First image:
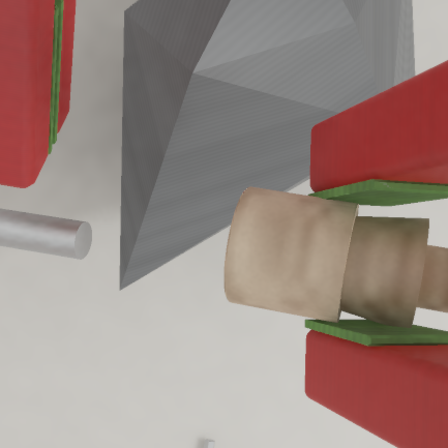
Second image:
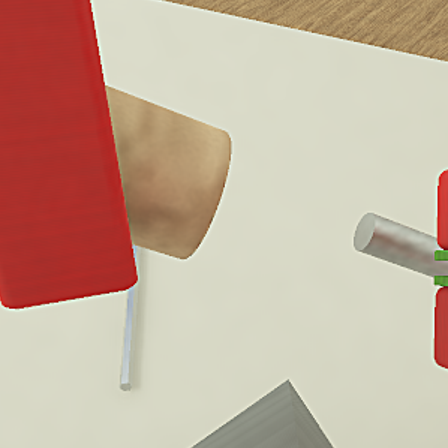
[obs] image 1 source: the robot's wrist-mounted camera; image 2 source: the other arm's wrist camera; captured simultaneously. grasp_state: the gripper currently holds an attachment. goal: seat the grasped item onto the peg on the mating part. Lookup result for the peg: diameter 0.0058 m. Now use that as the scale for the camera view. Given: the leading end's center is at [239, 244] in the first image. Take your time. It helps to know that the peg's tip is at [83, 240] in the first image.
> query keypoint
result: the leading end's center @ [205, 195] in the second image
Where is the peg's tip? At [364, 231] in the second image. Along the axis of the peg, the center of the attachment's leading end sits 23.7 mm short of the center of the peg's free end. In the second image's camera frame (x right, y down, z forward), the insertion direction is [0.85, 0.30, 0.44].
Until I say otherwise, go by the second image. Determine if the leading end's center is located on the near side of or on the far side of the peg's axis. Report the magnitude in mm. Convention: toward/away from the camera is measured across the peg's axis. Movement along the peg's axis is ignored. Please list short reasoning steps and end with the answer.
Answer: The second image: leading end at [205, 195], peg at [364, 231]
The first image: leading end at [239, 244], peg at [83, 240]
Let g be the gap along the axis, d the offset away from the second image's camera, and s the offset downward in the second image
s ≈ 2.7 mm
In the second image it looks 20.5 mm out along the axis: 0.9 g + 0.43 d - 0.01 s = 20.5
In the first image it looks -3.1 mm across the axis (down is positive): 0.88 d - 0.48 s = -3.1
Solving: g = 23.8 mm, d = -2.0 mm
=> Near side, 2.0 mm

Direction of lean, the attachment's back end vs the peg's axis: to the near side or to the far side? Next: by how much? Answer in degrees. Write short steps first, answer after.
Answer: If it were straight, the attachment would be seen about 76° from end-on
It's seen about 77° from end-on
Its back end leans 77 - 76 = 1° to the far side, so its leading end points to the near side
=> Far side, 1 degree

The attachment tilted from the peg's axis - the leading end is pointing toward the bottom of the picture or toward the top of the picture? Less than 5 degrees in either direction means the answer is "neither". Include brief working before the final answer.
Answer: Leading end at [205, 195]
10 mm back along its center line: [127, 169]
If it were straight, that would be at [127, 168]
The difference has a component of 0.8 px toward the bottom of the picture
At about 8.24 px/mm, that's 0.8 / 8.24 = 0.1 mm
Its back end leans asin(0.1 / 10) = 1° that way, so its leading end points toward the top of the picture
=> neither

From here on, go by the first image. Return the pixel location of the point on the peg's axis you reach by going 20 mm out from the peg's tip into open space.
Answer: [209, 261]

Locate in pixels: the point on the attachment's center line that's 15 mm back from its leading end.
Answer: [341, 262]

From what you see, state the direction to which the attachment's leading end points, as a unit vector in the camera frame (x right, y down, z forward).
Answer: [-0.97, -0.17, 0.20]

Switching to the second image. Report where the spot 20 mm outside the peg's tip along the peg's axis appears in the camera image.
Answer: [235, 184]

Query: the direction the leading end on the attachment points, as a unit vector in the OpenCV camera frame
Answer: [0.86, 0.30, 0.42]

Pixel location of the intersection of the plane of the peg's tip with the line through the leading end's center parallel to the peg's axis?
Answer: [363, 251]

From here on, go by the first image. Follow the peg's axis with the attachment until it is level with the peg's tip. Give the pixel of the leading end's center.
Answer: [90, 221]

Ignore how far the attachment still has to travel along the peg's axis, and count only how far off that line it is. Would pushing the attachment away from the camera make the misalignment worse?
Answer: Yes

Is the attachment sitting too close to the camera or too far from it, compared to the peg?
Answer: Too far
